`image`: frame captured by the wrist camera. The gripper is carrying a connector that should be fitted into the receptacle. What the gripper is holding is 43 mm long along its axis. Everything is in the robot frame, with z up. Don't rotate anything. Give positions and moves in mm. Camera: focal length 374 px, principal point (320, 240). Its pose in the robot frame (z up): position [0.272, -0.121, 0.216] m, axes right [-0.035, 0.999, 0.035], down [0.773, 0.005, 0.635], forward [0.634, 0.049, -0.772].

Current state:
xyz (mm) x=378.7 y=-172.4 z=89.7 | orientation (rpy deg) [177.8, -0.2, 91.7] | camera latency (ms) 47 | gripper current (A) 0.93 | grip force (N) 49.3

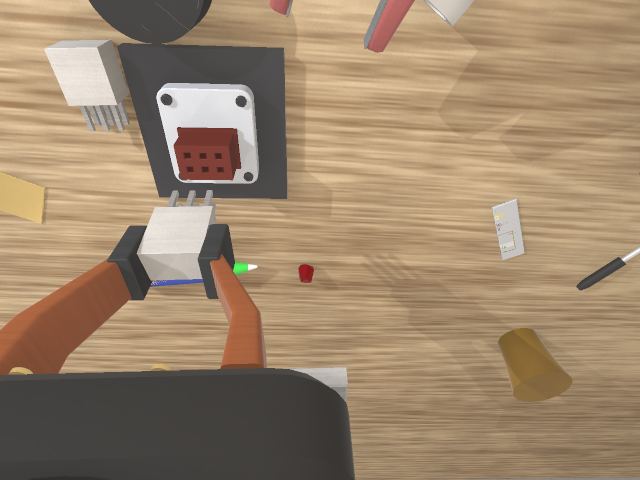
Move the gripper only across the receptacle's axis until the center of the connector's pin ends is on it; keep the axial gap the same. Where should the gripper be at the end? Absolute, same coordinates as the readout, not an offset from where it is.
x=374.0 y=-172.7 z=89.7
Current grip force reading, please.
49.3 N
